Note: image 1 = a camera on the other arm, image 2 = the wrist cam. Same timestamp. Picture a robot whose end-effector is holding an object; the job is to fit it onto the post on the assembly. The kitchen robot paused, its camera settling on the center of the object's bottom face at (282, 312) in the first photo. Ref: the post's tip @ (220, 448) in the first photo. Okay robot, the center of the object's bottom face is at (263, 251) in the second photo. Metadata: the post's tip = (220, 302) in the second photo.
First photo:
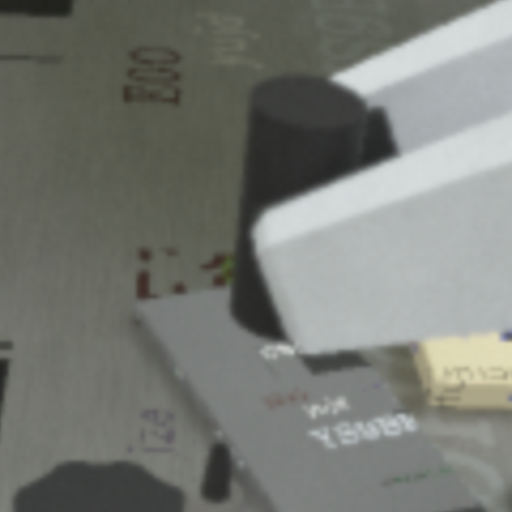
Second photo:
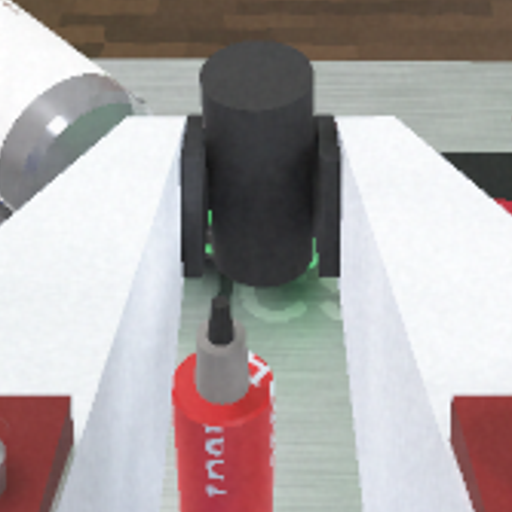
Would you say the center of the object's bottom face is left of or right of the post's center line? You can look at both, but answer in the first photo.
Right
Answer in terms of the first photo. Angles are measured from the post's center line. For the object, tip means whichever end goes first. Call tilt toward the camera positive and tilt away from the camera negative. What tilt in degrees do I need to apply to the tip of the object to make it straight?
+2°
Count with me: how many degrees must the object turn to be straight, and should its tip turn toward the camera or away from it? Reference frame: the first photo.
2 degrees, toward the camera.
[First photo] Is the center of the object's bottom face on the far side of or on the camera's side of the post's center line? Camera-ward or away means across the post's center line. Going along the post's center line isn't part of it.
Far side
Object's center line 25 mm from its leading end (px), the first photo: (305, 126)
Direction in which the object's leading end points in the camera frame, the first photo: [-0.06, 0.69, 0.72]
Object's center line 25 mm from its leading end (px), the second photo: (257, 96)
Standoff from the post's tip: 16 mm
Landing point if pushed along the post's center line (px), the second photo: (263, 336)
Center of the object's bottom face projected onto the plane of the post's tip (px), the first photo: (268, 422)
